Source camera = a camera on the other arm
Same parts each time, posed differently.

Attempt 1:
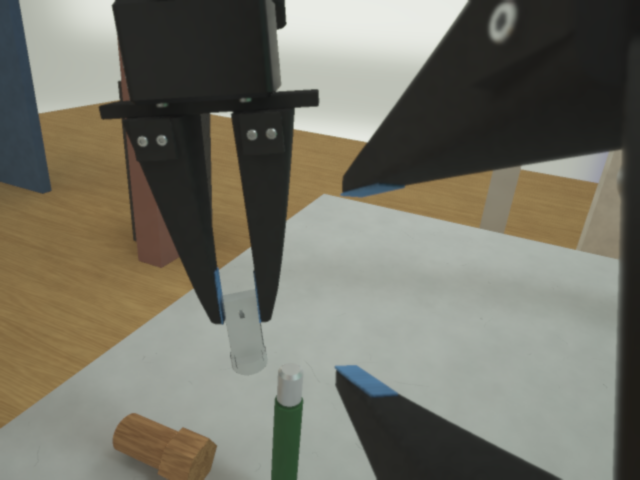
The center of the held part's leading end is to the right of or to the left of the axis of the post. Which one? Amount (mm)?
Left, 22.7 mm
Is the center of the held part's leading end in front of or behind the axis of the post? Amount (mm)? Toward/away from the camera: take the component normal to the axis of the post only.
Behind, 2.5 mm
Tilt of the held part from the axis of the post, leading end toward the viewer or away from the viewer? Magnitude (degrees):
Away, 1°
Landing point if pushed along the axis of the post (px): [249, 365]

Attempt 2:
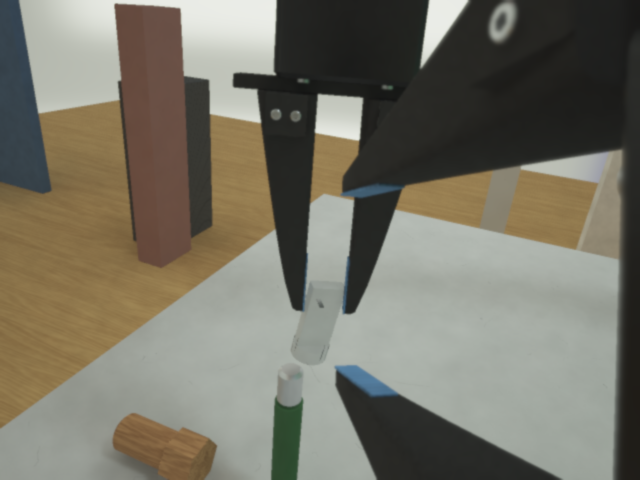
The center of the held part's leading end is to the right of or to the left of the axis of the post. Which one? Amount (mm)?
Right, 8.8 mm
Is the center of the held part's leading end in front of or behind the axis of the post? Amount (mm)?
Behind, 0.3 mm
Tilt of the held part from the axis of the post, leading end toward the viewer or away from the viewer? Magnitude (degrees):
0°
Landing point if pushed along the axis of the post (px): [306, 369]

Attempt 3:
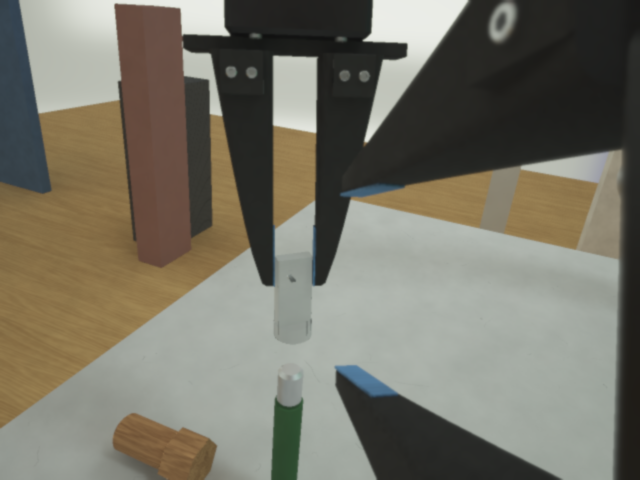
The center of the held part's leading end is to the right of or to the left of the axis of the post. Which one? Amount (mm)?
Left, 0.3 mm
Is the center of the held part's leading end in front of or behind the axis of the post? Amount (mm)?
In front, 3.8 mm
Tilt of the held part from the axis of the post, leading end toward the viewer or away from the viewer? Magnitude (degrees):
Toward, 4°
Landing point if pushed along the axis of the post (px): [290, 373]

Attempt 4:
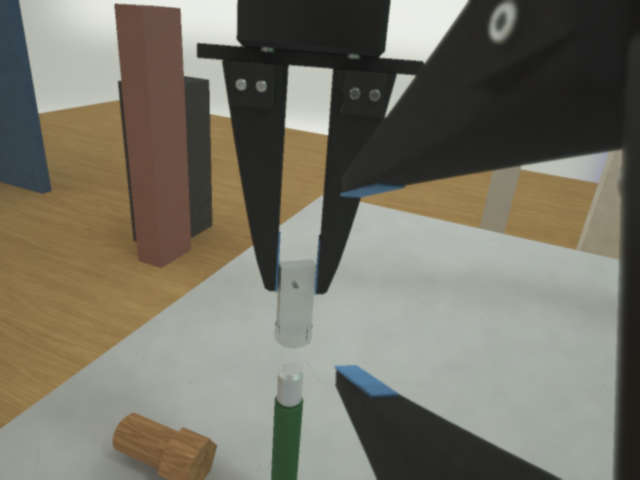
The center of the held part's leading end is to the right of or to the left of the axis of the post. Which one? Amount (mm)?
0.0 mm
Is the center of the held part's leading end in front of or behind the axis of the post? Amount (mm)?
0.0 mm
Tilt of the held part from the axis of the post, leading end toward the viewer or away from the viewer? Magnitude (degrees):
0°
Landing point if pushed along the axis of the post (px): [290, 369]

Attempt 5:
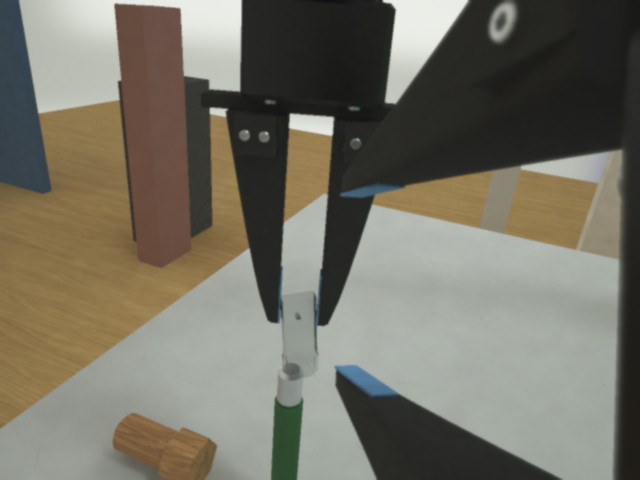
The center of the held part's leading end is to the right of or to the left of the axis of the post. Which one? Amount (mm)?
Right, 5.2 mm
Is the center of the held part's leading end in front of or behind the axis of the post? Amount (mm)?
In front, 1.2 mm
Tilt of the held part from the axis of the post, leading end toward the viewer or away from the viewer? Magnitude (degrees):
Toward, 3°
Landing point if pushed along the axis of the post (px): [300, 371]

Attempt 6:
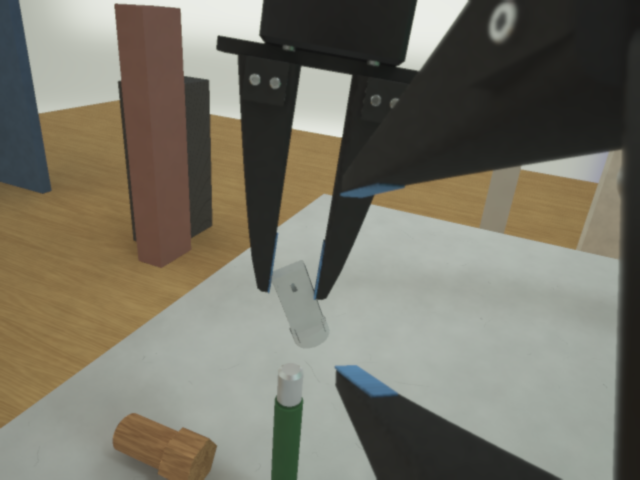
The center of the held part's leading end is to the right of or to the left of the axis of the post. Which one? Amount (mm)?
Right, 9.9 mm
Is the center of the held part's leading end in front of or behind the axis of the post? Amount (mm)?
Behind, 0.4 mm
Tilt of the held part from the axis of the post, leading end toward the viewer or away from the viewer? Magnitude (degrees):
Away, 7°
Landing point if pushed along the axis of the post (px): [308, 369]

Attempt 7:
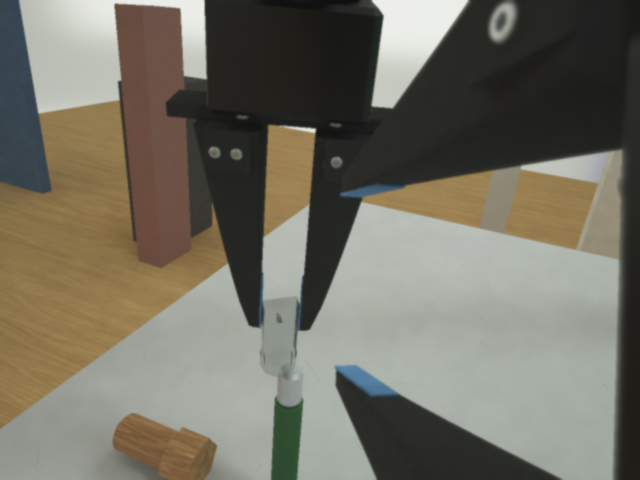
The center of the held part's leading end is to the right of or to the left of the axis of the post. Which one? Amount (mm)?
Left, 7.3 mm
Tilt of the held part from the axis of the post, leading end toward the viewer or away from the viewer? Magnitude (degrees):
Away, 11°
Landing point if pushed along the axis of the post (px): [277, 368]

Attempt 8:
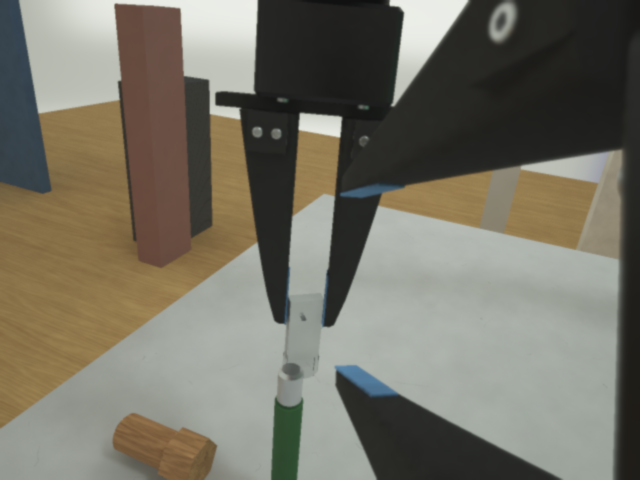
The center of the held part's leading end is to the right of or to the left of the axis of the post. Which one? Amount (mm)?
Right, 5.0 mm
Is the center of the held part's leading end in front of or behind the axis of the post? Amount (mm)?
In front, 0.3 mm
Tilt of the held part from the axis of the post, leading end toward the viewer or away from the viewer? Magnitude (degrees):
Toward, 2°
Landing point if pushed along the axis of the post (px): [300, 369]
